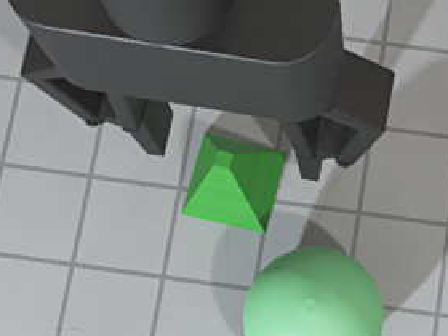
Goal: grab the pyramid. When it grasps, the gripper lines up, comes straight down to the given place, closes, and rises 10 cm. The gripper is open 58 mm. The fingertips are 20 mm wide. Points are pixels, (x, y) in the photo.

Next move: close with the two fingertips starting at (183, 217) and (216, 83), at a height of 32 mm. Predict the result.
It's held firmly, and lifts cleanly.
